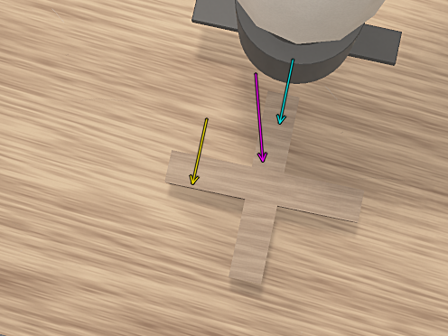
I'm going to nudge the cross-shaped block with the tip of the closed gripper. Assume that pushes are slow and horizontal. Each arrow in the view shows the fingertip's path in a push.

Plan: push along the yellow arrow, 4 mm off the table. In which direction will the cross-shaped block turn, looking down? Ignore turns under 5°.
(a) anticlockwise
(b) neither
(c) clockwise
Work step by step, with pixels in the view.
The push goes from (206, 119) to (192, 183).
In the view, it goes mostly down.
The center of mass is at (264, 187).
The push's line passes left of the center of mass.
Pushing down, left of the center of mass, turns it counterclockwise.
Answer: a
